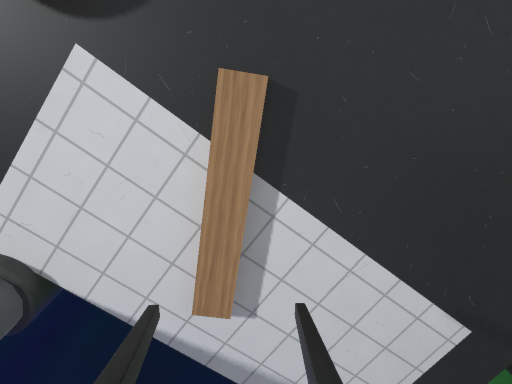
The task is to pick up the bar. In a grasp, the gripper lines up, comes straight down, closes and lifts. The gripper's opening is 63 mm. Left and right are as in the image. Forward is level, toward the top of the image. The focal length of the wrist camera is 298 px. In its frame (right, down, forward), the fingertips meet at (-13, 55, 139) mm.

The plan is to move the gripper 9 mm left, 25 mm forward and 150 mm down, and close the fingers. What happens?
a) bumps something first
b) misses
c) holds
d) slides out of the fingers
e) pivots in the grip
c

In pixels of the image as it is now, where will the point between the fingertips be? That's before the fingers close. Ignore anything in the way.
(228, 177)
